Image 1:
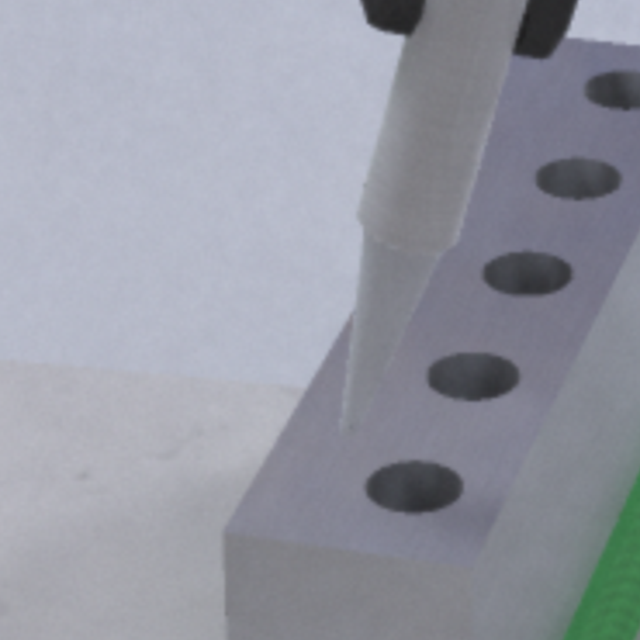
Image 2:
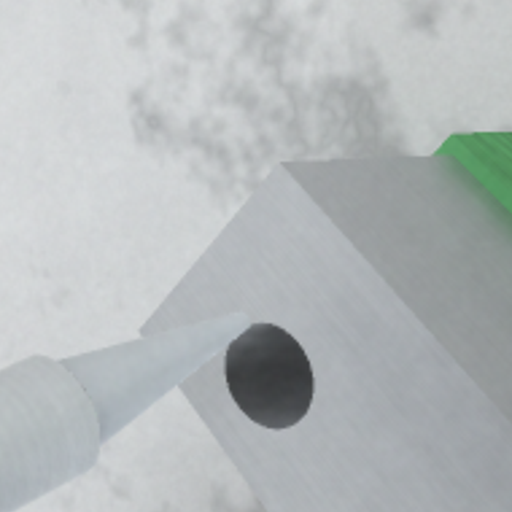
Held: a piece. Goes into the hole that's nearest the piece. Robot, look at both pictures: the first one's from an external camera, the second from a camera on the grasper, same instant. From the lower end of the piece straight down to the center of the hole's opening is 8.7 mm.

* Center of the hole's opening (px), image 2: (267, 375)
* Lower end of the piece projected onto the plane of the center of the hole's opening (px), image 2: (287, 313)
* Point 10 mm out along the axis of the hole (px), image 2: (217, 385)
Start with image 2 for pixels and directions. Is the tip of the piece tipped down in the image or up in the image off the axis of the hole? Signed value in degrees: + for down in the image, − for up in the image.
-12.3
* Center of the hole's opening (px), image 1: (414, 486)
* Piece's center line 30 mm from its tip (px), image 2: (58, 413)
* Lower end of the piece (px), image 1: (348, 433)
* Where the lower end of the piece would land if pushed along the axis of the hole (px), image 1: (349, 492)
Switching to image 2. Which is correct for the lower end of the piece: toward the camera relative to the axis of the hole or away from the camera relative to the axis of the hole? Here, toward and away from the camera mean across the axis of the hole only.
Toward
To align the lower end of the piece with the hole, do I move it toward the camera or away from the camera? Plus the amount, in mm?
Away, 5.0 mm
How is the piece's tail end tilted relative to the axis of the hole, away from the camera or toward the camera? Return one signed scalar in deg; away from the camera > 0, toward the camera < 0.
8.9
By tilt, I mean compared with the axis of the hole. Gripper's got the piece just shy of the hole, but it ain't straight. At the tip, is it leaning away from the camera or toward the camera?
Toward
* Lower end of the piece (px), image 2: (243, 320)
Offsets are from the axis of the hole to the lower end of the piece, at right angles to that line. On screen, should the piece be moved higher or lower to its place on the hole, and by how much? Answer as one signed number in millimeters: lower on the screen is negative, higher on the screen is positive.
-6.7 mm
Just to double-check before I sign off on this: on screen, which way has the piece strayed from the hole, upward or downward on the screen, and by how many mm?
Upward, 6.7 mm
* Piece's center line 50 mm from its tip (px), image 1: (446, 85)
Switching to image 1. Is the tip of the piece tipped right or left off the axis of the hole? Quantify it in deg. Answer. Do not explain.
Left, 15.0°
